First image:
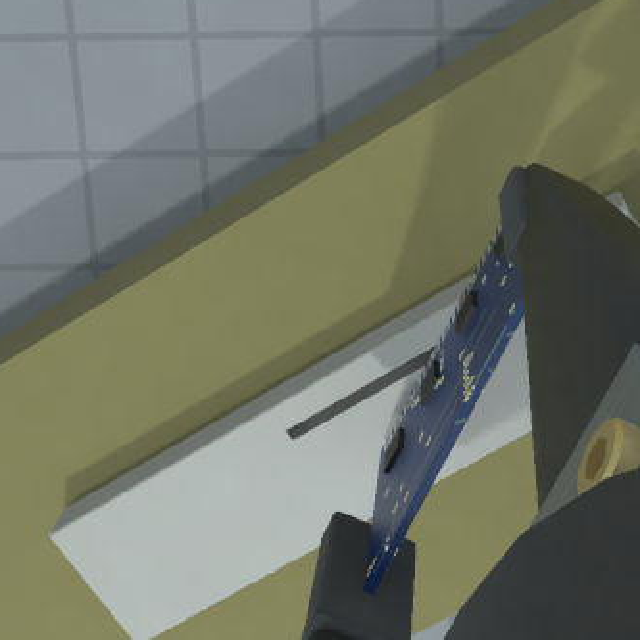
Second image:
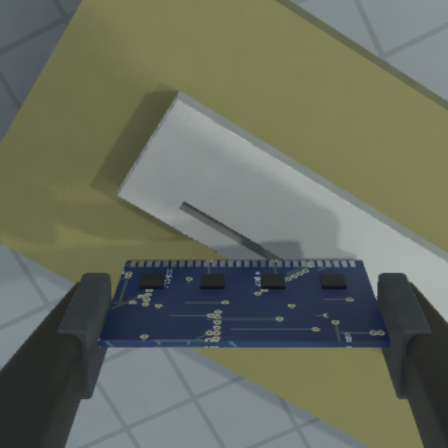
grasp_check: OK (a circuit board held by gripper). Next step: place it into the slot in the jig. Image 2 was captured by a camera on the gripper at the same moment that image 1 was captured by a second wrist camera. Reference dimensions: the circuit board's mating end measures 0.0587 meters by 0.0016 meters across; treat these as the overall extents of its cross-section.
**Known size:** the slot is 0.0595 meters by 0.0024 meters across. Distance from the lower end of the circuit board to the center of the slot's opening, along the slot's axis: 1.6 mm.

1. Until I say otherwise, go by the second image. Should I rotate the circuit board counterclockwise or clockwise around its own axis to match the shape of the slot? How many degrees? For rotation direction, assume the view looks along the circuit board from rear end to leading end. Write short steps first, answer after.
Across its leading end, its midline runs from (130, 262) to (358, 262)
Matched to the slot, that would run from (145, 205) to (339, 317)
So it's rolled about 32° counterclockwise
Answer: 32° clockwise
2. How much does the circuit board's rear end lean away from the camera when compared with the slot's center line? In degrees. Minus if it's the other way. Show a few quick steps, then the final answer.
If it were straight, the circuit board would be seen about 26° from end-on
It's seen about 25° from end-on
Its rear end leans 26 - 25 = 1° toward the camera, so its leading end points away from the camera
Answer: -1
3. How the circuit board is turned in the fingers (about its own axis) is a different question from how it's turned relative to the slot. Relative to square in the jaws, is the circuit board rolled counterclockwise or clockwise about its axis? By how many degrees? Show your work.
Across its leading end, its midline runs from (130, 262) to (358, 262)
Square in the fingers, that would run from (130, 262) to (358, 262)
So it's rolled about 0°
Answer: 0°
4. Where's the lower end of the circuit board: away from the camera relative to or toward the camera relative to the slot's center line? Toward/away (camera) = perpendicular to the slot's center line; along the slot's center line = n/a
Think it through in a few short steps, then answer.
The second image: leading end at (244, 262), slot at (282, 263)
The first image: leading end at (454, 319), slot at (426, 358)
Let g be the gap along the axis, d the offset away from the second image's camera, and s the offset to the right in the second image
s ≈ -9.6 mm
In the second image it looks -1.2 mm out along the axis: 0.44 g + 0.9 d + 0.05 s = -1.2
In the first image it looks -7.1 mm out along the axis: 0.44 g - 0.26 d + 0.86 s = -7.1
Solving: g = 1.7 mm, d = -1.6 mm
Answer: Toward
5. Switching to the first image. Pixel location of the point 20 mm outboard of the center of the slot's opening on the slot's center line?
(420, 413)
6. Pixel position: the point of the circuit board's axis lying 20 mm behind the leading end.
(454, 372)
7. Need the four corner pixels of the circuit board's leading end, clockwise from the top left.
(522, 178), (531, 182), (390, 451), (382, 447)
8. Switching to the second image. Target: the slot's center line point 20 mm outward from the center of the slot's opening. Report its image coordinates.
(287, 302)
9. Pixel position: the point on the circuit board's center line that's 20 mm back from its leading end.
(244, 300)
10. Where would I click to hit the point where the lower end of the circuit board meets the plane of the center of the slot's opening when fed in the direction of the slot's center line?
(244, 259)
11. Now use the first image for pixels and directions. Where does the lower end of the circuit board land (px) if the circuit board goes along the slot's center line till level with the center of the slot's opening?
(454, 315)
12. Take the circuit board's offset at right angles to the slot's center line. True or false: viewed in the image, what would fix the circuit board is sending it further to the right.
False
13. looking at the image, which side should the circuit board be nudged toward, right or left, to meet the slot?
left
